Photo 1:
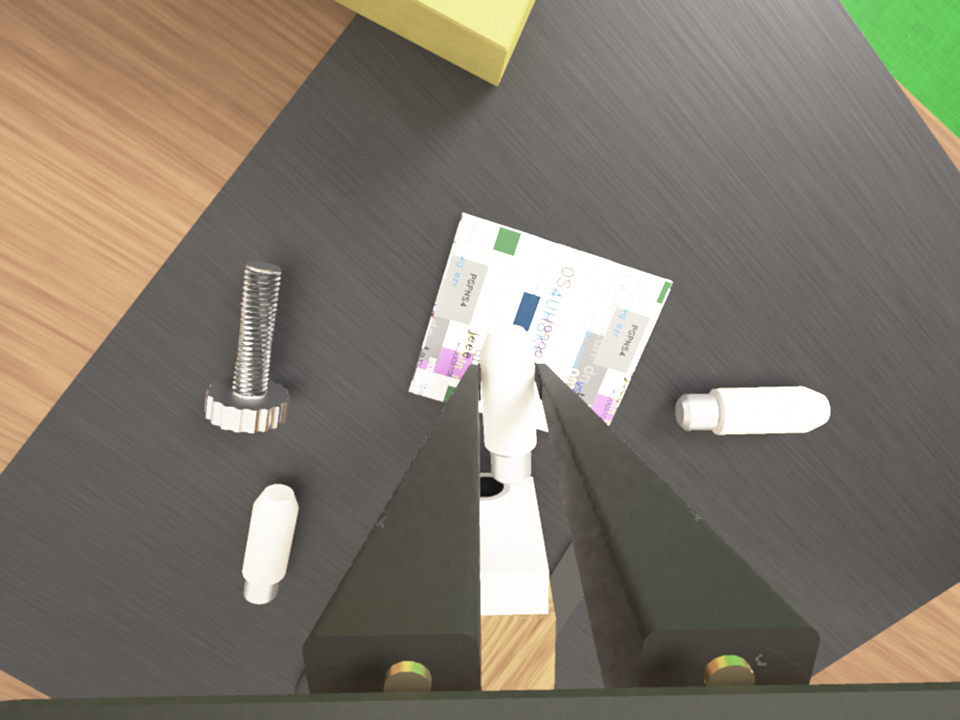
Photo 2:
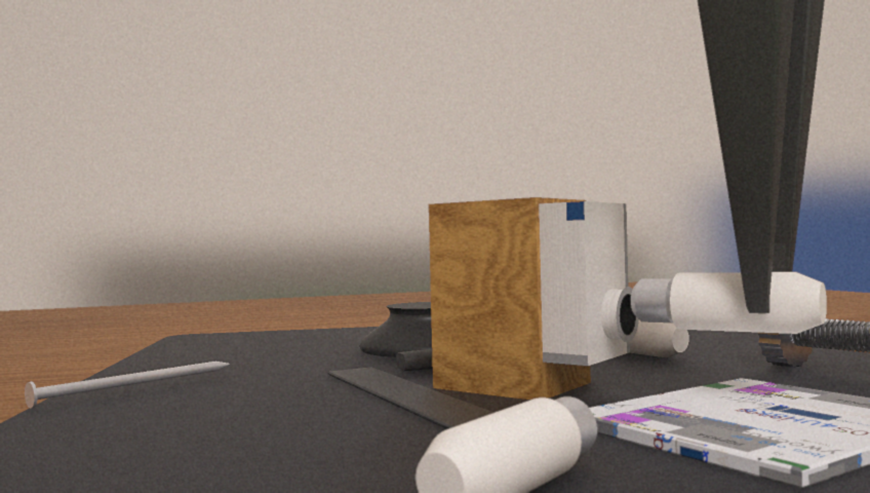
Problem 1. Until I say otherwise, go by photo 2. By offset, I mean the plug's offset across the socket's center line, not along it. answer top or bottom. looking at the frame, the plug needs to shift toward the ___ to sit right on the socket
bottom

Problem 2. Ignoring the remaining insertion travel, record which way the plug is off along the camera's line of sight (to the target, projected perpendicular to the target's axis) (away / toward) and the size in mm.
Toward, 10 mm

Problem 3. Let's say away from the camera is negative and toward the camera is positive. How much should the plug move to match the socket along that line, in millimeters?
-10 mm
